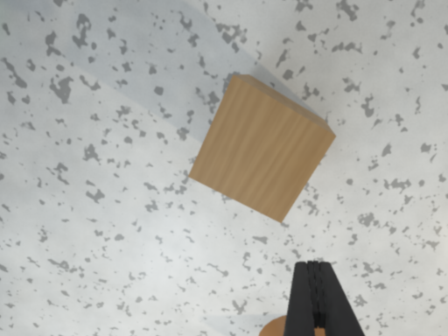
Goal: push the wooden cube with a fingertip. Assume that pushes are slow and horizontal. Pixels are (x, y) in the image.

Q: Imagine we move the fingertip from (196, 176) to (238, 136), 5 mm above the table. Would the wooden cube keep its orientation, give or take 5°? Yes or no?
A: No
